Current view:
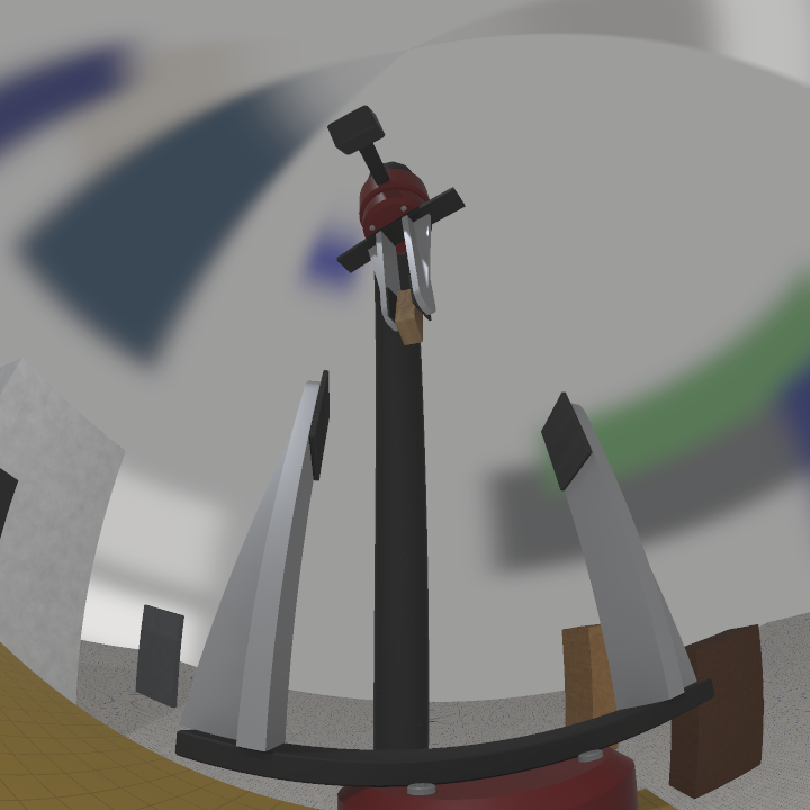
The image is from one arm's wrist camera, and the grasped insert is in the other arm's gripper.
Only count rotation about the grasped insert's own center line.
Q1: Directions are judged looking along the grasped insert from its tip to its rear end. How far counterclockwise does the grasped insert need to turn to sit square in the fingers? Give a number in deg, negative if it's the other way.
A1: 18
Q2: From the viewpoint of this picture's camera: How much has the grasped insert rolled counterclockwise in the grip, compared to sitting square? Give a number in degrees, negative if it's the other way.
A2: -18
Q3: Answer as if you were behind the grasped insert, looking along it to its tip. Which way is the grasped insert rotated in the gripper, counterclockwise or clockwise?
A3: Counterclockwise
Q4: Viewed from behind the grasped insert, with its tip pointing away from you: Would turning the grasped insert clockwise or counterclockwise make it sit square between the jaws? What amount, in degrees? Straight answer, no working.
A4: Clockwise, 18°
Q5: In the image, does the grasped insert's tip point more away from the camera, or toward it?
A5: Toward
